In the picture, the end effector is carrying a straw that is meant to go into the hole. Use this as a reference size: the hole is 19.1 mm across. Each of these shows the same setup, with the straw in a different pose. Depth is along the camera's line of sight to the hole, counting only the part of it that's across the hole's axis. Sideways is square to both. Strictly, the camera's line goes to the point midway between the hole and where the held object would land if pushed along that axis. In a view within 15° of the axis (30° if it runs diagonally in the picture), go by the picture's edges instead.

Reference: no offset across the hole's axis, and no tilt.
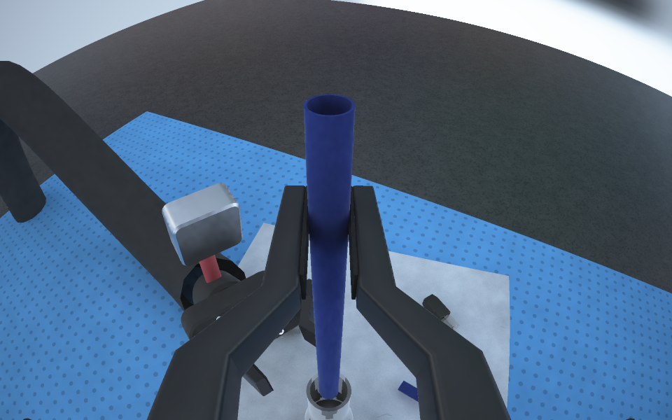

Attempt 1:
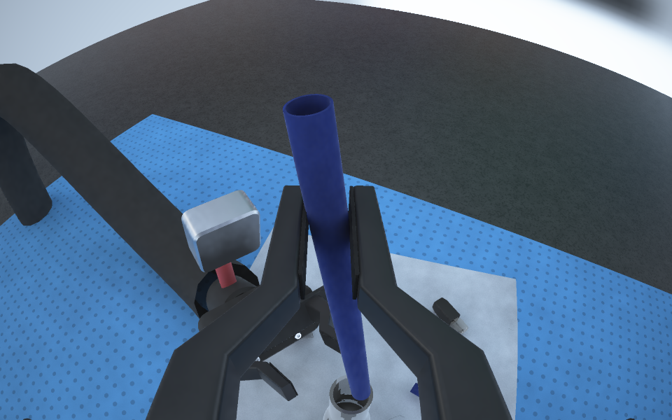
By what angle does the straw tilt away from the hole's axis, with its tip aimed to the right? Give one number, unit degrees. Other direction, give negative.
8
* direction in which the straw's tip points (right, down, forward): [0.12, 0.73, 0.67]

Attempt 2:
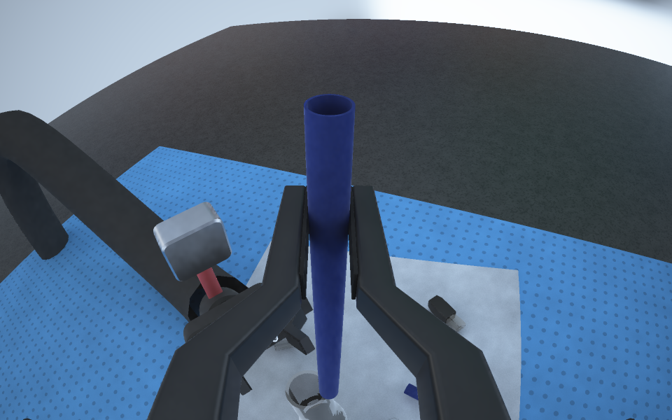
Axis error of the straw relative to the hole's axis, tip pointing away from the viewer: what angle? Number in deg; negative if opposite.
6
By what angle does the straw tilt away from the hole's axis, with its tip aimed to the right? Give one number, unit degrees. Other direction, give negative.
-6
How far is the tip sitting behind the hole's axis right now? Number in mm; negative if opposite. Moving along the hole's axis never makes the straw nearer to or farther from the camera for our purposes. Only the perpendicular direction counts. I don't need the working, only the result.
-6.4
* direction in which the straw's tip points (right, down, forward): [-0.02, 0.73, 0.68]

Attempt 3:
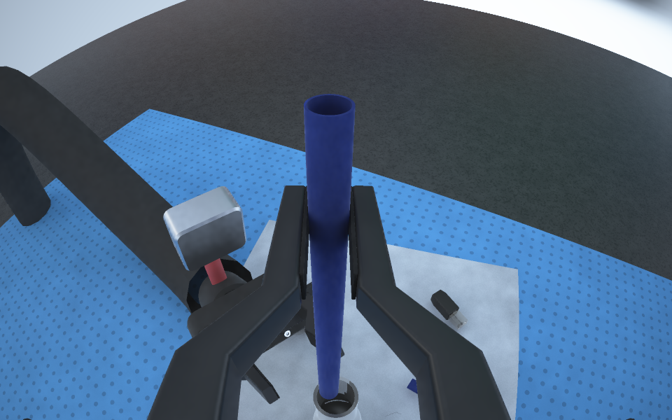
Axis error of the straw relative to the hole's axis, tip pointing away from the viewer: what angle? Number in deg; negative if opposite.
-2
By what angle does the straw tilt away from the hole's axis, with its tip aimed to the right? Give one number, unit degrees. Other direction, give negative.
-2
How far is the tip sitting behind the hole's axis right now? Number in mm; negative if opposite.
3.5
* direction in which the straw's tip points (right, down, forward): [-0.02, 0.73, 0.68]

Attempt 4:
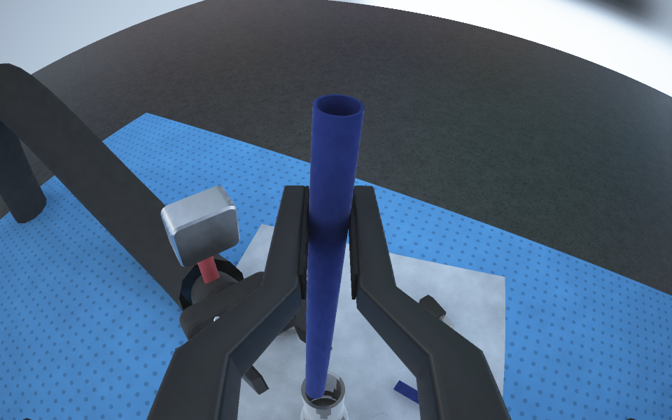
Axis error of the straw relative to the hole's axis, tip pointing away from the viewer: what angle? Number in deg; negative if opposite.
0
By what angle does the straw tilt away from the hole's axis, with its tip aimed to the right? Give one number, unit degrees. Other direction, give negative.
-3
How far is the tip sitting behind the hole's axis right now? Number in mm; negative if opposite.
-1.5
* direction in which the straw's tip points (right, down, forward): [-0.07, 0.73, 0.68]

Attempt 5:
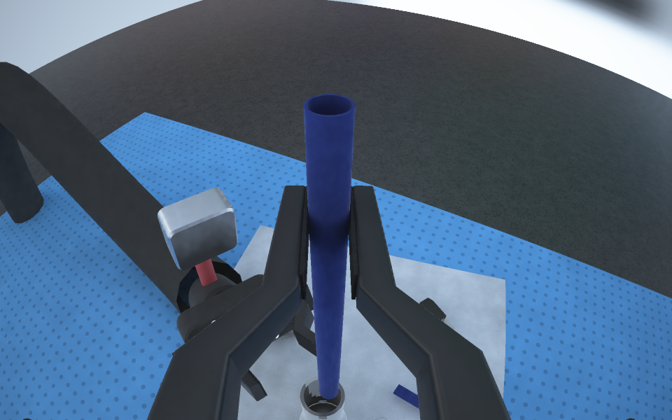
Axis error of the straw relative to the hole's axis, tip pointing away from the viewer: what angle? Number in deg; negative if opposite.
0
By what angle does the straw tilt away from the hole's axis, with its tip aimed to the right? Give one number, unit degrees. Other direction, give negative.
0
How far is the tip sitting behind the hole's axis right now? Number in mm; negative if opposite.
2.1
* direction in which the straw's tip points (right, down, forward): [-0.02, 0.73, 0.68]

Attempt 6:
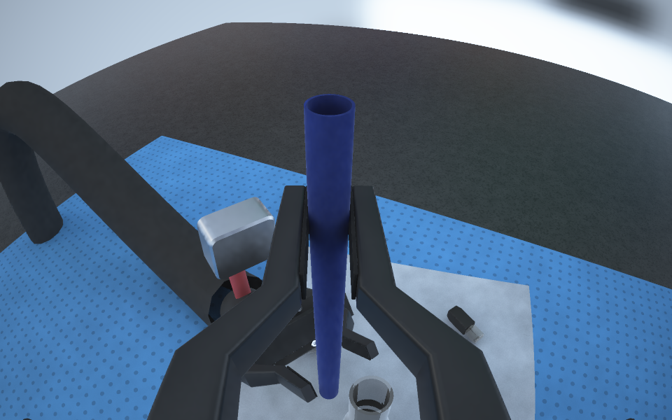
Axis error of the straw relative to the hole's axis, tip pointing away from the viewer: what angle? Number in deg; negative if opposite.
4
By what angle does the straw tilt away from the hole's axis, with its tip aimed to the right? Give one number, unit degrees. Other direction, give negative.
-2
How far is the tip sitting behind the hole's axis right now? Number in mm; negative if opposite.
0.6
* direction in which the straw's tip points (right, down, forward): [-0.02, 0.73, 0.68]

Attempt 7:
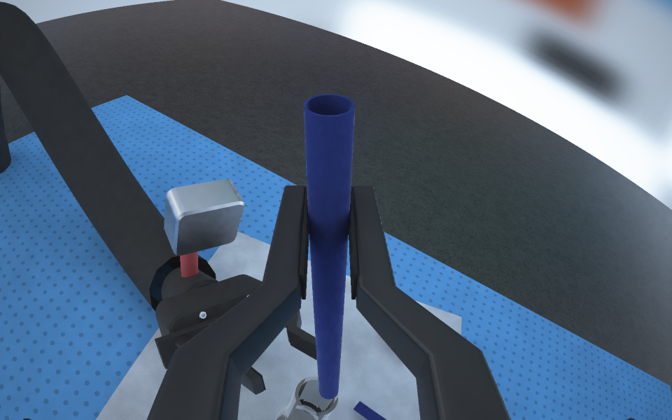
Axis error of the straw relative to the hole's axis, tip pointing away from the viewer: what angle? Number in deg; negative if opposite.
10
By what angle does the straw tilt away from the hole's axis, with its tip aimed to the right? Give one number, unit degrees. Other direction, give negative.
10
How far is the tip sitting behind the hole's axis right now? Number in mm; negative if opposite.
2.7
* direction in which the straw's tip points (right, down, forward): [-0.02, 0.73, 0.68]
